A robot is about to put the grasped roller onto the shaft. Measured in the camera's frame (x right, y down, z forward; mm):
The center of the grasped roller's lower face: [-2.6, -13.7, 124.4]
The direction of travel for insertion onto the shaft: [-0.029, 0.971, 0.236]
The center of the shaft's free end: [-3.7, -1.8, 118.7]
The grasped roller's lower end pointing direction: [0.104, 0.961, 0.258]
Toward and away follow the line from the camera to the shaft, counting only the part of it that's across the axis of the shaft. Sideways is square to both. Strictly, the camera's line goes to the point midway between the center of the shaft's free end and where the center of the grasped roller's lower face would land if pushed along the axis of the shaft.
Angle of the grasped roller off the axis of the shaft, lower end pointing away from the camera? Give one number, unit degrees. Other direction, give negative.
+1
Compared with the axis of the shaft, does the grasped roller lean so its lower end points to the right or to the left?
Right
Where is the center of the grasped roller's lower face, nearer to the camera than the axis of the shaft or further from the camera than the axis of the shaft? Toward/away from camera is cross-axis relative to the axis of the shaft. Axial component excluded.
Further
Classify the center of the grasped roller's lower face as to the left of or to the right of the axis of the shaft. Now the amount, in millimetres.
Right, 0.9 mm
